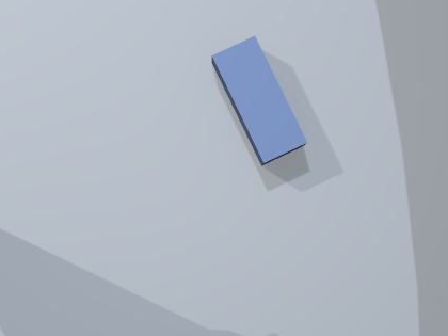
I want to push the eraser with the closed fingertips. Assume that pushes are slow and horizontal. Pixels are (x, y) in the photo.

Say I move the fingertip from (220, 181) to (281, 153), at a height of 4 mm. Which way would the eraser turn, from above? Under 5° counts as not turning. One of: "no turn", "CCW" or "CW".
CCW
